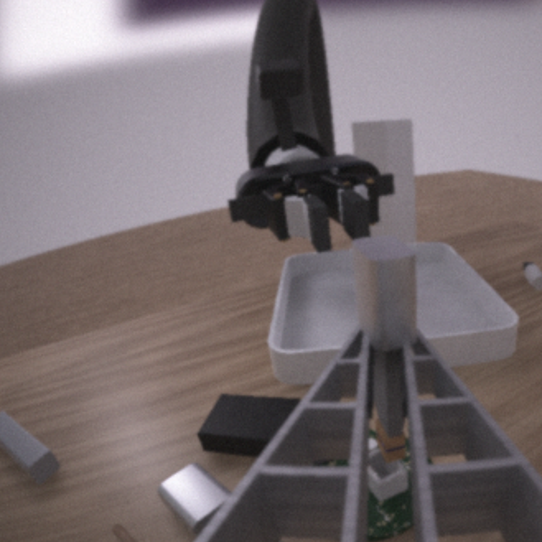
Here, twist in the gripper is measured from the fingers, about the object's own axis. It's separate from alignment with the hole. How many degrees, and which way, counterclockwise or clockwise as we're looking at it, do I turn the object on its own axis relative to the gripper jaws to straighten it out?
18.4 degrees clockwise
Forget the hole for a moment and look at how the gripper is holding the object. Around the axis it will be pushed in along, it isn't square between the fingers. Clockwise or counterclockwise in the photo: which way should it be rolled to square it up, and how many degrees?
clockwise, 18.4 degrees
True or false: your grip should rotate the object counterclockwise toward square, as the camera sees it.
False
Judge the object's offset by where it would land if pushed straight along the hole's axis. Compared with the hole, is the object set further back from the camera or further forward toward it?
Further back
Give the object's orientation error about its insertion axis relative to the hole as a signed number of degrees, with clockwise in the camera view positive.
11.8°
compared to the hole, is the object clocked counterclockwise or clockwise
clockwise
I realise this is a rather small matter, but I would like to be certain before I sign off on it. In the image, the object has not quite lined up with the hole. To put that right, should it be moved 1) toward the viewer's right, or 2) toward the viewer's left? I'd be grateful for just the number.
2
